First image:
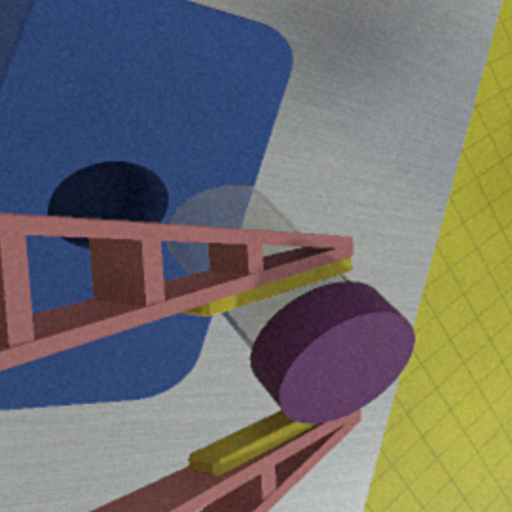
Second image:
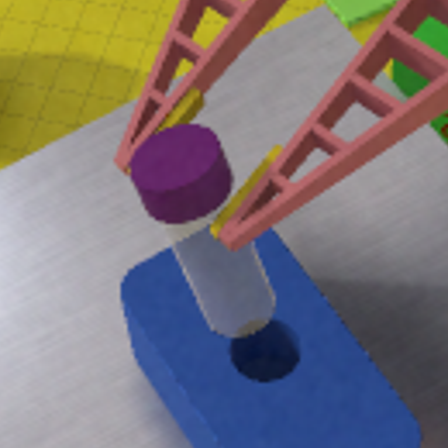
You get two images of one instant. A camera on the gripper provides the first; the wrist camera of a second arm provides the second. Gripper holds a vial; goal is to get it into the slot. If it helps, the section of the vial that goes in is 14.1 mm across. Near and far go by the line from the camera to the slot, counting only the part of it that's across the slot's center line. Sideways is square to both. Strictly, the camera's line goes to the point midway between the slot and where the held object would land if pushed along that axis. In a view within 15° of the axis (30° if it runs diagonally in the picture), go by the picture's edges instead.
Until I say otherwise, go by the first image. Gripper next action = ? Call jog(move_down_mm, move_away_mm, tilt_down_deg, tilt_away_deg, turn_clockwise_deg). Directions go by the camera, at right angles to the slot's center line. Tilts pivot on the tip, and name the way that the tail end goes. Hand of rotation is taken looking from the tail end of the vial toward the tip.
jog(2.8, -5.1, -17, -10, 0)
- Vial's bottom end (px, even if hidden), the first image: (218, 220)
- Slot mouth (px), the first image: (111, 205)
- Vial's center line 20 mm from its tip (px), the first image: (275, 283)
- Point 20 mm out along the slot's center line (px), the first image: (160, 221)
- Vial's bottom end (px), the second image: (242, 312)
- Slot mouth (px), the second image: (265, 349)
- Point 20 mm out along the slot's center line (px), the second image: (263, 304)
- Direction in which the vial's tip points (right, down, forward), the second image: [0.27, 0.60, 0.76]
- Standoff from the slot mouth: 24.7 mm
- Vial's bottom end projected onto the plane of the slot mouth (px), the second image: (246, 367)
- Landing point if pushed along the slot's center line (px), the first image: (155, 201)
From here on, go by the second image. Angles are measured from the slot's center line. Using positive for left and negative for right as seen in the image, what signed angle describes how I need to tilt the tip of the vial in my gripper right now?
14°
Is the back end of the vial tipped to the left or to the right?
left
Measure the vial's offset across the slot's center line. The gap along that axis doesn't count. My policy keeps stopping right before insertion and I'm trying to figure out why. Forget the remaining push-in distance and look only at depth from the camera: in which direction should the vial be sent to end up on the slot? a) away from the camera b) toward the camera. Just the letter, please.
a
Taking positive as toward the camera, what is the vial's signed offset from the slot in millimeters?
+4.0 mm
